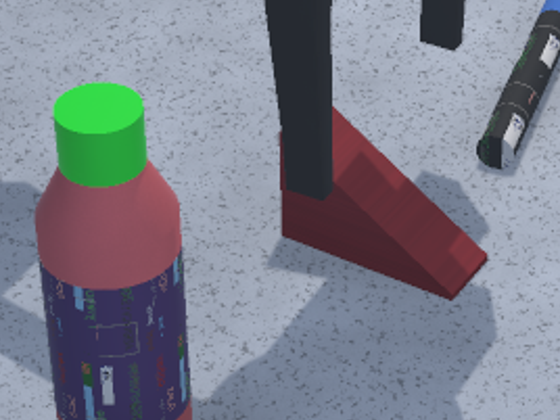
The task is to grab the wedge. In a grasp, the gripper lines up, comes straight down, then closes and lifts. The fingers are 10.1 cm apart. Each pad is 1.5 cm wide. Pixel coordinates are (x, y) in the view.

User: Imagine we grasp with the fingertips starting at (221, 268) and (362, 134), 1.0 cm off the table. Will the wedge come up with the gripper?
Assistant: Yes
